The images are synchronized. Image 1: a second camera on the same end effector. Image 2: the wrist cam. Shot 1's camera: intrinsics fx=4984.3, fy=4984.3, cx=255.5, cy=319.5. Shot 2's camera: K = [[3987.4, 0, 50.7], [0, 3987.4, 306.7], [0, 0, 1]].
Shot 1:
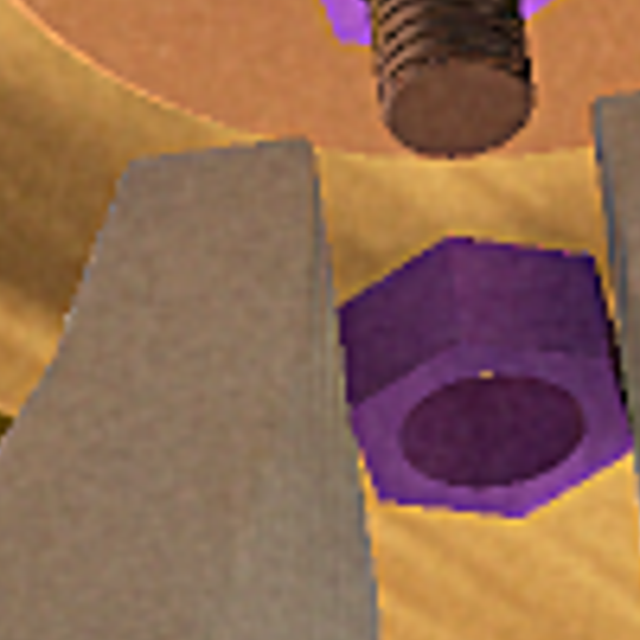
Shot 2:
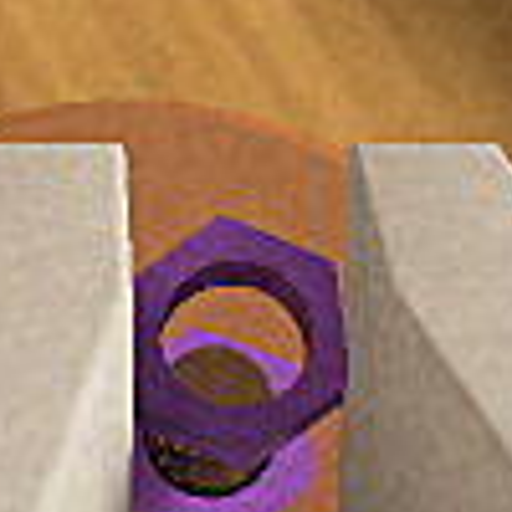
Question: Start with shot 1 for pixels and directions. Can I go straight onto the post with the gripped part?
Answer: Yes. It's lined up and straight, so push it straight on.
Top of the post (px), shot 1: (458, 111)
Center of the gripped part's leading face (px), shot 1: (477, 321)
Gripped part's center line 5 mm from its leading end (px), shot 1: (491, 429)
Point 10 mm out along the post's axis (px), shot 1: (485, 317)
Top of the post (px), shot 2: (216, 403)
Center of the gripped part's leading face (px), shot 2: (231, 357)
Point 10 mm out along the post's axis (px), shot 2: (225, 360)
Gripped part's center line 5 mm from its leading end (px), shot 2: (236, 333)
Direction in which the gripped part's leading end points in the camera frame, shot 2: [0.00, 0.22, 0.98]
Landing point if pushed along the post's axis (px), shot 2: (222, 399)
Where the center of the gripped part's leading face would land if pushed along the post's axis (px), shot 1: (451, 115)
